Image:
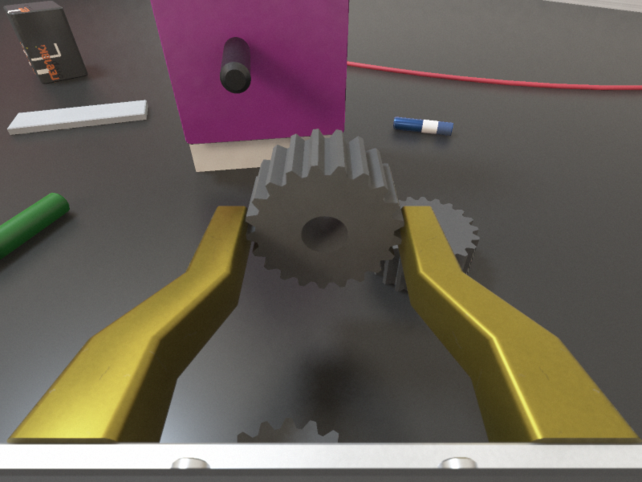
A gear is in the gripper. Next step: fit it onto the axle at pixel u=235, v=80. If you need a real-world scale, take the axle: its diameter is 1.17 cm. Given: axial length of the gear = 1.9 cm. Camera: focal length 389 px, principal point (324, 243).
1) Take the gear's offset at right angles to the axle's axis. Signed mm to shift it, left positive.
24.4 mm
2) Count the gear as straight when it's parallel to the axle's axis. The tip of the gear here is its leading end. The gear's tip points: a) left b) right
b
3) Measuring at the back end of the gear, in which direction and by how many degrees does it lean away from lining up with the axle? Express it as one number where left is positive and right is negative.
+9°
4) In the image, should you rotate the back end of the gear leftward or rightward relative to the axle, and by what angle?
Rightward, 9°
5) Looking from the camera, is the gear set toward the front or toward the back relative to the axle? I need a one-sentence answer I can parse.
It is set toward the back.
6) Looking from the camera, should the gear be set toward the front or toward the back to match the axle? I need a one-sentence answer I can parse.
It should be set toward the front.
